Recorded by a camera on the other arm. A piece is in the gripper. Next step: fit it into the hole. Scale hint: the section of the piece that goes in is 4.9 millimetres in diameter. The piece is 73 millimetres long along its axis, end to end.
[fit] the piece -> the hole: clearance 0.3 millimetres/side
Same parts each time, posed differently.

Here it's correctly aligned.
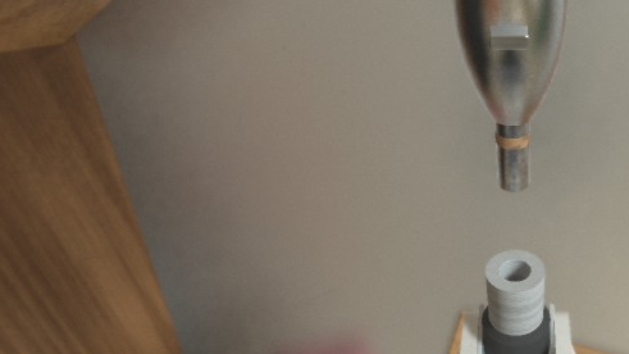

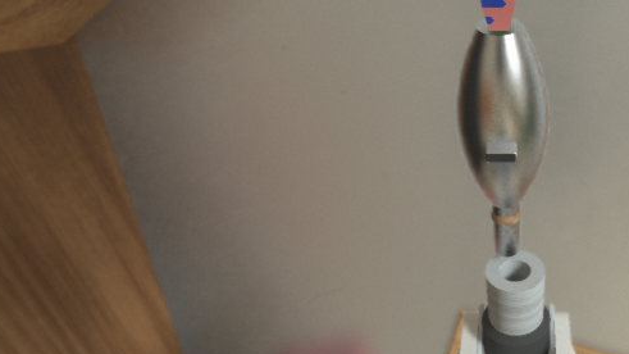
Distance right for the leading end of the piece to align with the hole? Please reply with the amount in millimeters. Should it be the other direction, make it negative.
+1.3
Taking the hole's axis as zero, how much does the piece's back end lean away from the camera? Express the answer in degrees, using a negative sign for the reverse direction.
0
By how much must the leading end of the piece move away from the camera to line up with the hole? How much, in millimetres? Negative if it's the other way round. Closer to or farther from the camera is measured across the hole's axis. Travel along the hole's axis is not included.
-2.9
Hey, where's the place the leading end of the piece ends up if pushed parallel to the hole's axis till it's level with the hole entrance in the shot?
(507, 259)

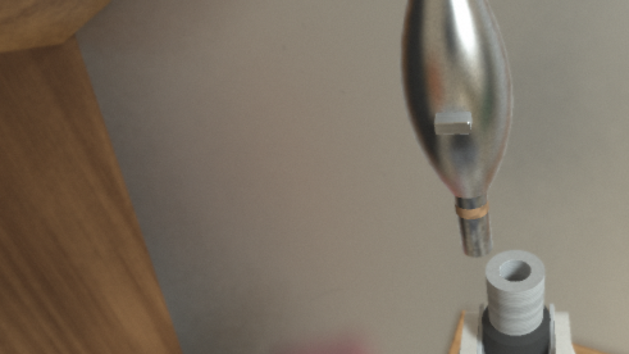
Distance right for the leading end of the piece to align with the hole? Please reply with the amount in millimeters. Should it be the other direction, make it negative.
+6.1
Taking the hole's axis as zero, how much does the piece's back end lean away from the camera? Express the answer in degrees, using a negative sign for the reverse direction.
+4
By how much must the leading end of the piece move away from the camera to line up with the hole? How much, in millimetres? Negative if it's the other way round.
+5.8
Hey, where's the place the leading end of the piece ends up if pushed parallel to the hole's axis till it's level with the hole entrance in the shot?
(481, 295)

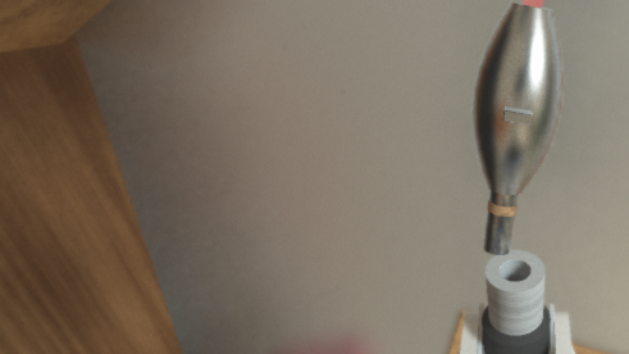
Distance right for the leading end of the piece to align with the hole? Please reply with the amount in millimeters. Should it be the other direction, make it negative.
+3.2
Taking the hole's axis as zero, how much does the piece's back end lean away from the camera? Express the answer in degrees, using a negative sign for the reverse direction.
+17
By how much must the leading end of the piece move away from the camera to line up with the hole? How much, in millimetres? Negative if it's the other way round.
-1.6
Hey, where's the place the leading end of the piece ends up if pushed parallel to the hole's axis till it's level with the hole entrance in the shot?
(497, 264)

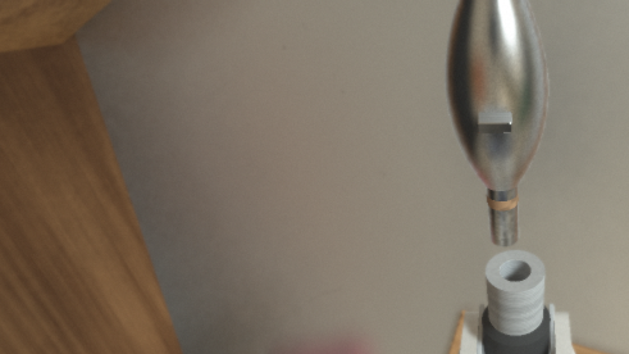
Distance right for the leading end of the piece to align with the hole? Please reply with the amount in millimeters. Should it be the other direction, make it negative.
+1.7
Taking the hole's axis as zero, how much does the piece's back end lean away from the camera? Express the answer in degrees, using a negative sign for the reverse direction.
+1
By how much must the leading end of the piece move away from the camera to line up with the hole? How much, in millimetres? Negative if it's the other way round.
+1.3
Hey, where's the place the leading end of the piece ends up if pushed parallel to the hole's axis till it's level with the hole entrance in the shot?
(506, 275)

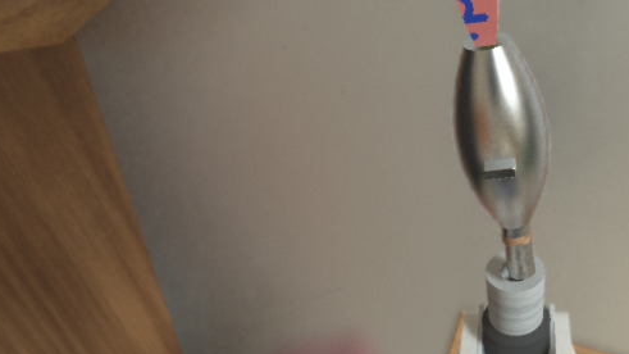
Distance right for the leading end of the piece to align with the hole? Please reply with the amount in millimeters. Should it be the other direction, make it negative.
-1.2
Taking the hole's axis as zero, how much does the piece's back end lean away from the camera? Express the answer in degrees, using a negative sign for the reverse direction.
+4
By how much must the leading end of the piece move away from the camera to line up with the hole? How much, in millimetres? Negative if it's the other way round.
+2.7
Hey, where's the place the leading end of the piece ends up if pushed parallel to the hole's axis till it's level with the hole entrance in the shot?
(522, 281)

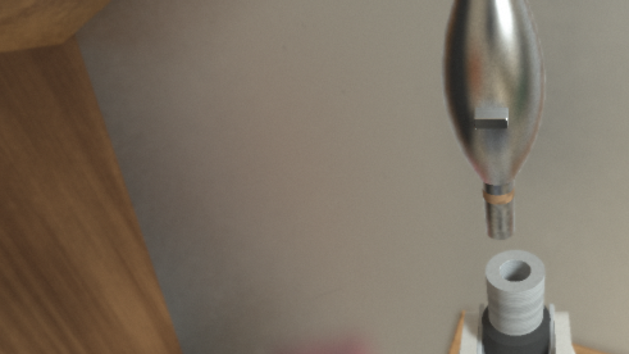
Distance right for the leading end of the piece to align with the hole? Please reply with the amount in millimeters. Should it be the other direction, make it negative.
+2.3
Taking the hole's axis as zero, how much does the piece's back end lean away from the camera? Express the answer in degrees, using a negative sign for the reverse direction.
0
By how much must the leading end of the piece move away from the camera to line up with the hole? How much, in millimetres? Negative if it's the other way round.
+0.1
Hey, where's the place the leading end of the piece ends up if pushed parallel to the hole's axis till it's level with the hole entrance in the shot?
(502, 271)

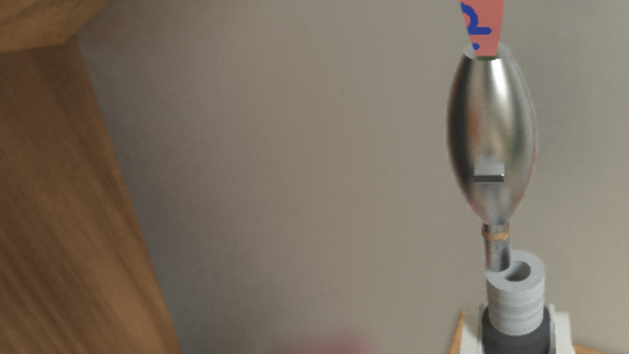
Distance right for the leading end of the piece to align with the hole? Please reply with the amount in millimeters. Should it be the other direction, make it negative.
+3.1
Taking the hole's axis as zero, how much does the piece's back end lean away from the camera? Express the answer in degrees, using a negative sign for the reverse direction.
0
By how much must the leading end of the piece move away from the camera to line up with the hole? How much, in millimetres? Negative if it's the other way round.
-1.7
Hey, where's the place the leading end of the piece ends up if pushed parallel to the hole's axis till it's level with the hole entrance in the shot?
(497, 264)
